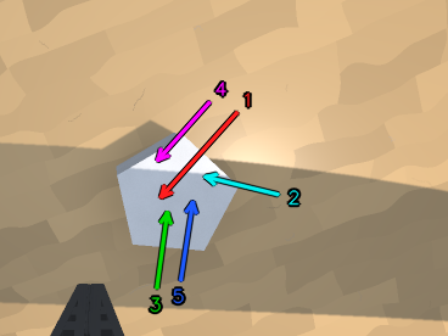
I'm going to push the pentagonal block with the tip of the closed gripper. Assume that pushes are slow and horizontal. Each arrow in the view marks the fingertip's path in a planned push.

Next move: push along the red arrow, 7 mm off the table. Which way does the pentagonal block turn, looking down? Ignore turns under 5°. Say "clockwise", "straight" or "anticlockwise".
straight
